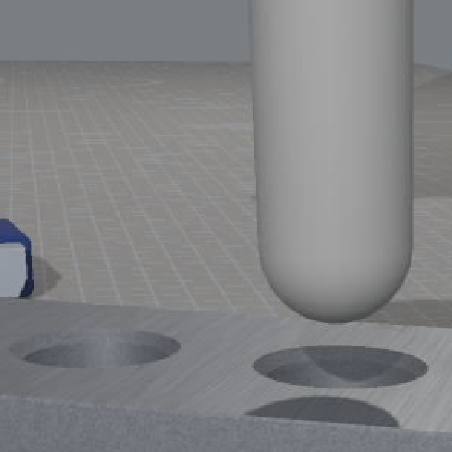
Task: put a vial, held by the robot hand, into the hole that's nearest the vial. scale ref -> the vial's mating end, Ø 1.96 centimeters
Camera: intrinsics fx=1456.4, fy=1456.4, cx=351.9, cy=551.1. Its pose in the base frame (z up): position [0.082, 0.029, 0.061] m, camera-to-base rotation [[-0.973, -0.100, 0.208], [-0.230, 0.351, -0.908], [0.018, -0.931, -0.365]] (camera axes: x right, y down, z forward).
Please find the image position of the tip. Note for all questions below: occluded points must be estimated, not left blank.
[337, 320]

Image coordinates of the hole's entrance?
[340, 365]

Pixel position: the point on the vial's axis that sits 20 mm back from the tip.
[334, 161]

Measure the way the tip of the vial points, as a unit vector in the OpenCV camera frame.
[0.02, 0.93, 0.37]

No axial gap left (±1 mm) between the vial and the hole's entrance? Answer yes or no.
no

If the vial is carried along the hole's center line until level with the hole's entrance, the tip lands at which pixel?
[336, 384]

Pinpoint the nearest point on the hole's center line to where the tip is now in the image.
[341, 304]

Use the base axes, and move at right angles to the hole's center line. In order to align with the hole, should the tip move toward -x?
no

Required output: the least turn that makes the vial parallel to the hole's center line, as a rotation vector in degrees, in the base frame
[1, -2, 0]

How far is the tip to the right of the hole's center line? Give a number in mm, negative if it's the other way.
-0.6

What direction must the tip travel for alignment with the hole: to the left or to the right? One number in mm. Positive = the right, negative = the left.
0.6

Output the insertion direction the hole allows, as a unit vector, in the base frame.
[0.00, 0.00, -1.00]

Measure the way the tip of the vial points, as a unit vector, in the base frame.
[-0.03, -0.02, -1.00]

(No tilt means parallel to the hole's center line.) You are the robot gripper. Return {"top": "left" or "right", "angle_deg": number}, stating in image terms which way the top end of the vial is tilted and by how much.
{"top": "left", "angle_deg": 1.9}

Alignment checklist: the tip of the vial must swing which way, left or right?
left

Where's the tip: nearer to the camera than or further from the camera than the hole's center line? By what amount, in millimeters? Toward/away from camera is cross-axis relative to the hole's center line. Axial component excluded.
10.0 mm nearer

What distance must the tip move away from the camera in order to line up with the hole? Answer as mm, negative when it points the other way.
10.0
